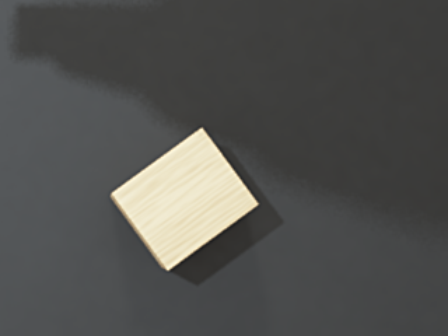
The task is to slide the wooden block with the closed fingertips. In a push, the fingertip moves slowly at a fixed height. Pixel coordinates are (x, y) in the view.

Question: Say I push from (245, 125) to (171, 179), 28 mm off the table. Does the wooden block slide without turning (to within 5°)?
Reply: No.
